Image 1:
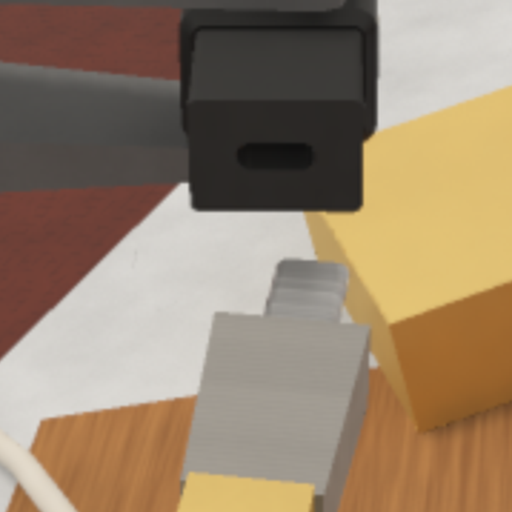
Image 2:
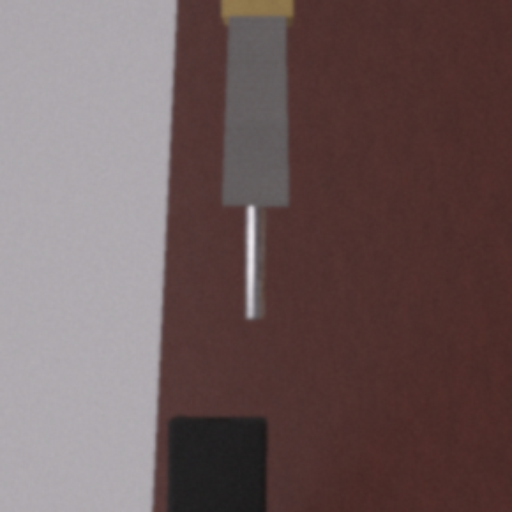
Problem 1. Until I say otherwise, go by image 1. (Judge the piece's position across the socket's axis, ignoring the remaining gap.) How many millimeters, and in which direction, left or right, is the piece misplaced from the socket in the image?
3.1 mm, right
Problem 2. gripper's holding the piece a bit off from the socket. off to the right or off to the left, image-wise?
to the right
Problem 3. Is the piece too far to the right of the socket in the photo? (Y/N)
Y
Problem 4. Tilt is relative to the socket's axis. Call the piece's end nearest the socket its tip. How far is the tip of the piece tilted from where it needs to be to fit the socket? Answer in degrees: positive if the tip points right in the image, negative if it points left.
+7.2°
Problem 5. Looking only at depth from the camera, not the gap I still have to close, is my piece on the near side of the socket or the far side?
It's on the far side.
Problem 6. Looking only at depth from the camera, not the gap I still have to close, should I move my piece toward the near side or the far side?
Toward the near side.
